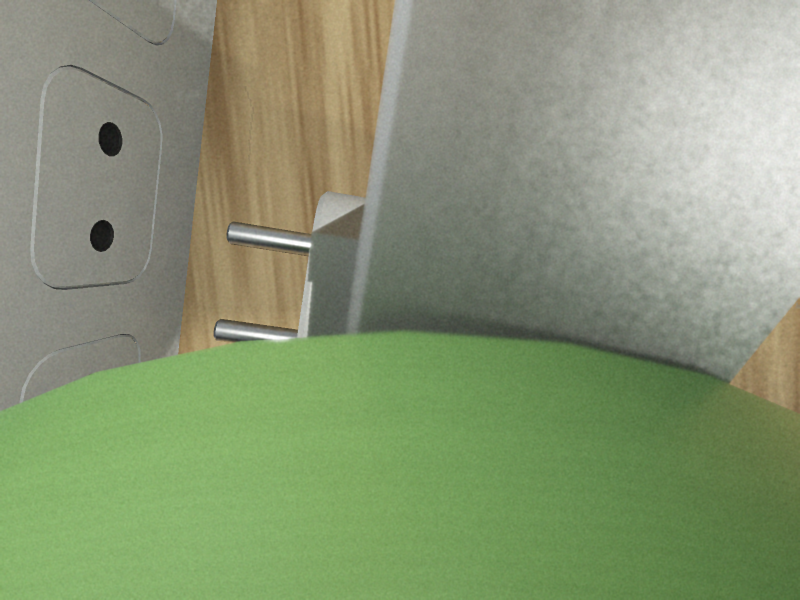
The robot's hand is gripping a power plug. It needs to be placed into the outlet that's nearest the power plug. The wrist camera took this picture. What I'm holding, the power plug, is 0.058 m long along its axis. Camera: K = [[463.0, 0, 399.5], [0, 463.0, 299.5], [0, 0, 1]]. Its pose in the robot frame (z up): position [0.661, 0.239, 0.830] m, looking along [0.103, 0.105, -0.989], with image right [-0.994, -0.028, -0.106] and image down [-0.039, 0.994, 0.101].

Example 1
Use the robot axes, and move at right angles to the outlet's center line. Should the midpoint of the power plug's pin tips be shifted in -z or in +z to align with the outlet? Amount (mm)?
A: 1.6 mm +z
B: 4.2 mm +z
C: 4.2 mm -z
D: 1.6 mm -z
D
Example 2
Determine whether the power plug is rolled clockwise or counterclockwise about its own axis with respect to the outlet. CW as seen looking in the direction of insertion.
Clockwise
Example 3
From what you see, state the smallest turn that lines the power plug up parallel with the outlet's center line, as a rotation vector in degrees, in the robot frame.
[1, 11, 0]
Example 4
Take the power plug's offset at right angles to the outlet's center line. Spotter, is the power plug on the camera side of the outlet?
Yes
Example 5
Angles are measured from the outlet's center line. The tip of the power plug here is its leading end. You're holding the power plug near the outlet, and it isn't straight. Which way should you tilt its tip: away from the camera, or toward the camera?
away
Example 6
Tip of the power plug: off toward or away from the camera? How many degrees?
Toward, 11°
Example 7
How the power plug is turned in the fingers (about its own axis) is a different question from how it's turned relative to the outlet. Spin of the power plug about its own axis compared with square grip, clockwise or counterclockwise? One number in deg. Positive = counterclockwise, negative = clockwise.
-31
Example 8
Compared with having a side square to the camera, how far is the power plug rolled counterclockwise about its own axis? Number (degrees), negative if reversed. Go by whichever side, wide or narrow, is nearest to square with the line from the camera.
4
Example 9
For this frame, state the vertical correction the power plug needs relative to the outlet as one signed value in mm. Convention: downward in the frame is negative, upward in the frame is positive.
+14.1 mm
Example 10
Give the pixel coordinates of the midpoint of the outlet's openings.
(106, 188)
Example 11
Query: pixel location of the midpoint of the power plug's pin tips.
(222, 281)
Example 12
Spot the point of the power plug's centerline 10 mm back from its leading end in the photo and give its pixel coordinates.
(275, 288)
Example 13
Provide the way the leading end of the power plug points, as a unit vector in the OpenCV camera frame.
[-0.98, -0.15, -0.10]
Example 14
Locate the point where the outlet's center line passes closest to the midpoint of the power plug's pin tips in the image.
(235, 209)
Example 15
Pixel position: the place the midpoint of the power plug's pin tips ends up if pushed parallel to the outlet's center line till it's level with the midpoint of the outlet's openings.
(94, 258)
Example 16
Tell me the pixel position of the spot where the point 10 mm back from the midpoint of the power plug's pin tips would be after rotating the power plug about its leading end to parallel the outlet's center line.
(272, 290)
